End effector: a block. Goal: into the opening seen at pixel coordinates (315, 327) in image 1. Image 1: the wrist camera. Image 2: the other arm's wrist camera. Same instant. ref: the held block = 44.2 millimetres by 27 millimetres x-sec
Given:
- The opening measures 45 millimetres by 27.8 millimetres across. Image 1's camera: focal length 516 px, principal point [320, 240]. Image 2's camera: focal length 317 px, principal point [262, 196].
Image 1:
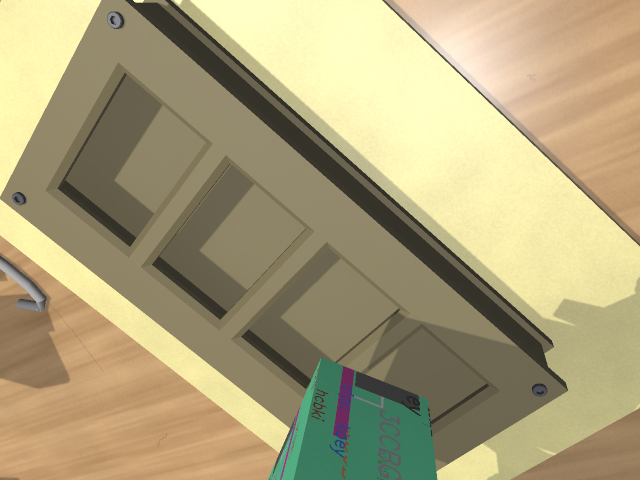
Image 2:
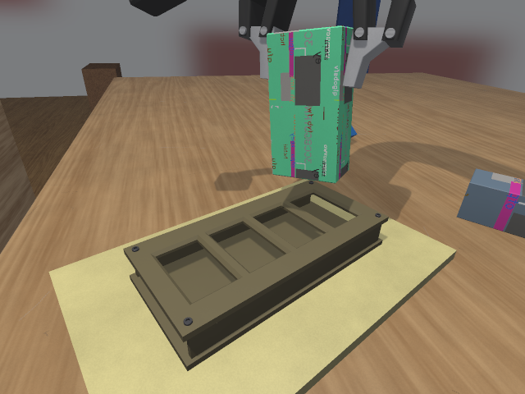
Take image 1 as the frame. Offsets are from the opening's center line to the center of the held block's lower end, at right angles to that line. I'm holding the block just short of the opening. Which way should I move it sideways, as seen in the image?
Left.
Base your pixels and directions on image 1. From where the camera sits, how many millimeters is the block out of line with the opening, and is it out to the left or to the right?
16.0 mm, to the right
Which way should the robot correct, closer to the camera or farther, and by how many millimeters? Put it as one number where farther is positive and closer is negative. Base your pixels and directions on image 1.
-8.0 mm
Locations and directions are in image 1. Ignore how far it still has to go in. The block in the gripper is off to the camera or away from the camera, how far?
Away from the camera, 8.0 mm.
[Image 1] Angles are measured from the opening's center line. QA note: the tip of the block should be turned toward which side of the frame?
Right
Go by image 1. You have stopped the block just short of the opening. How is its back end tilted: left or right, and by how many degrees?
Right, 3°
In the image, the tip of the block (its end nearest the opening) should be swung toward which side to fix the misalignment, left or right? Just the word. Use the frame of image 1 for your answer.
right
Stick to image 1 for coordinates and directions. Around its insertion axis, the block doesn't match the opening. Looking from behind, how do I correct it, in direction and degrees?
Clockwise by 20°
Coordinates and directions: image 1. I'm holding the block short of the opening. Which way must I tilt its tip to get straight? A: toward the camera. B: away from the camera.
A
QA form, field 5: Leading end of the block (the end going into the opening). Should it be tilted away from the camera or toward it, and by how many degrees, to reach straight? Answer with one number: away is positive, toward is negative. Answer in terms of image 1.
-6°
